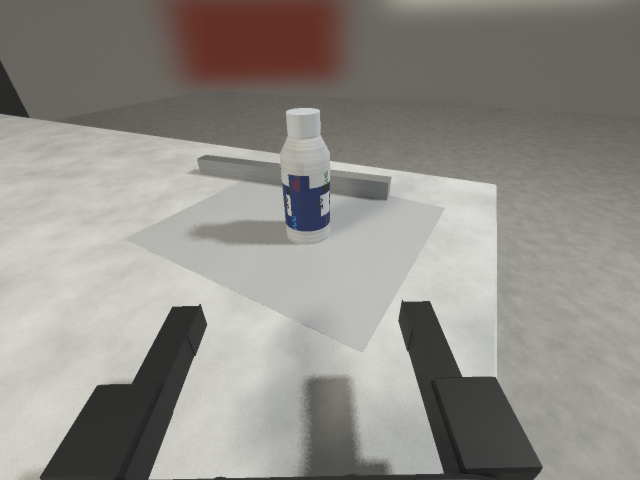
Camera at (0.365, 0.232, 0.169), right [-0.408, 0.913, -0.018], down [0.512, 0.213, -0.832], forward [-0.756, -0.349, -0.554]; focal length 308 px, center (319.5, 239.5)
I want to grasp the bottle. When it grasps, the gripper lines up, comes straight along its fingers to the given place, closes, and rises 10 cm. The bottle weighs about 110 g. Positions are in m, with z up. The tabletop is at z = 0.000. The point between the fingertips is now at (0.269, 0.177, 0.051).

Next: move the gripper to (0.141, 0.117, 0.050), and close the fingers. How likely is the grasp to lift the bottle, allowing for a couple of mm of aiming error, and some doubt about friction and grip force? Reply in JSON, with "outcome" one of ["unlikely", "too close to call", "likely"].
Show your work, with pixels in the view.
Open fingertips: (251, 196) and (362, 194)
Their height above the table: 0.050 m
Way in: clear.
The fingers overlap it by 0.006 m from their tips.
They meet a corner or a slope.
That's too steep for friction to hold.
Answer: {"outcome": "unlikely"}

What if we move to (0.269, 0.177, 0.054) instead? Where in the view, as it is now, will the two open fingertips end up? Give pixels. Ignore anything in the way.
(202, 310) and (400, 306)

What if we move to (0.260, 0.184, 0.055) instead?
(226, 300) and (419, 296)

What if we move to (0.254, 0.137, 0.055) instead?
(167, 270) and (338, 267)

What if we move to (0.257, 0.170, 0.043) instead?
(213, 305) and (391, 301)

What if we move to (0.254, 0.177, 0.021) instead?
(233, 332) and (398, 329)

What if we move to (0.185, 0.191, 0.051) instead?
(302, 236) and (445, 233)
